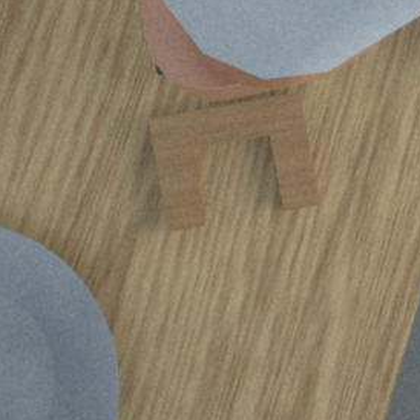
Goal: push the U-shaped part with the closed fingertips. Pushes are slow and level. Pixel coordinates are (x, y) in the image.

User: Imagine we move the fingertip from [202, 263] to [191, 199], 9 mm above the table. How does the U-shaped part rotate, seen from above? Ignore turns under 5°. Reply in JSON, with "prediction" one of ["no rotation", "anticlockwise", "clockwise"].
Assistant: {"prediction": "clockwise"}
